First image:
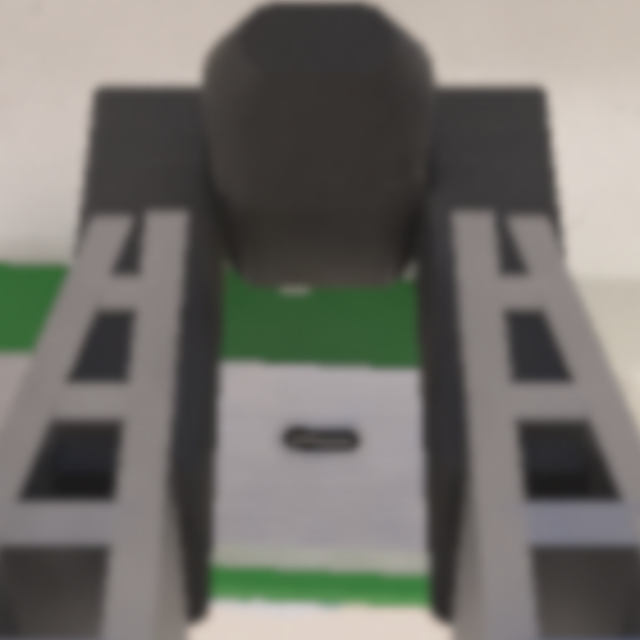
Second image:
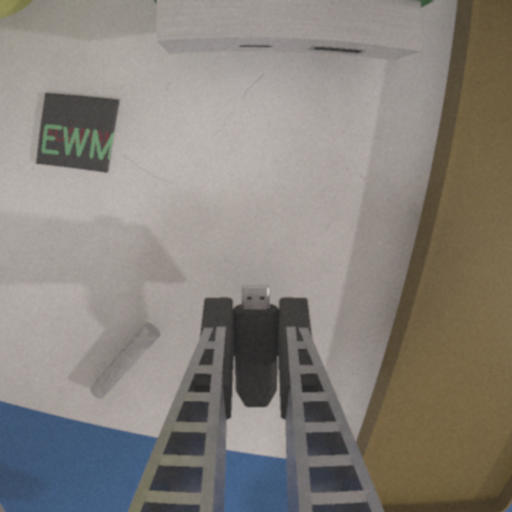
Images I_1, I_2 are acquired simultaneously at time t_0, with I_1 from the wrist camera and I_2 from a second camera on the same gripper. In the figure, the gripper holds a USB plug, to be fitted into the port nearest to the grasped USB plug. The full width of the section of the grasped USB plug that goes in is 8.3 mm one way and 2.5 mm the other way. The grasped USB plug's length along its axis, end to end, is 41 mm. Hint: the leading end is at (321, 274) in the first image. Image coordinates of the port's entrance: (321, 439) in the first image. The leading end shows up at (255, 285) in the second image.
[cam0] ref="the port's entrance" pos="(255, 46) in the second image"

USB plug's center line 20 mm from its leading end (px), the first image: (319, 178)
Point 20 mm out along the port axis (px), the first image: (321, 393)
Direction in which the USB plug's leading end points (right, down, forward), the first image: [0.01, 0.36, 0.93]
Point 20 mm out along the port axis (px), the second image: (255, 118)
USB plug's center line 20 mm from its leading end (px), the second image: (256, 347)
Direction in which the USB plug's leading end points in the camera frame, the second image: [-0.01, -0.90, -0.43]
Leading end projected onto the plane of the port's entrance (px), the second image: (255, 44)
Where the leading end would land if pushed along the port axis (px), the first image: (320, 467)
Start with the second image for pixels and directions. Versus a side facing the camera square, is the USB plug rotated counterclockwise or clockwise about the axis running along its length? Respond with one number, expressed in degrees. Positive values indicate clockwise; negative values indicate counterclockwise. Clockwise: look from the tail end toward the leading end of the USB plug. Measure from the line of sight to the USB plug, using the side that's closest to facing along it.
0
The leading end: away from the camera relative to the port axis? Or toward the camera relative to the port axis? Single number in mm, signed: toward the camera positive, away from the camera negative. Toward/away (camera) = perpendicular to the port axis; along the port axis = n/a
3.0
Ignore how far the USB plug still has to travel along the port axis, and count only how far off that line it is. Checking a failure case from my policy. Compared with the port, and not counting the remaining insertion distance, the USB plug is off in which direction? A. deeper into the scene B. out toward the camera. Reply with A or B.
B
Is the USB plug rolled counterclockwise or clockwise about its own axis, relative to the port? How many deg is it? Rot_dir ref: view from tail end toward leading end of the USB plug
Counterclockwise, 2 degrees
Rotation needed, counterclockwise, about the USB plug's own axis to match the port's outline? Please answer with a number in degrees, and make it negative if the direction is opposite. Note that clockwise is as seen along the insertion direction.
-2
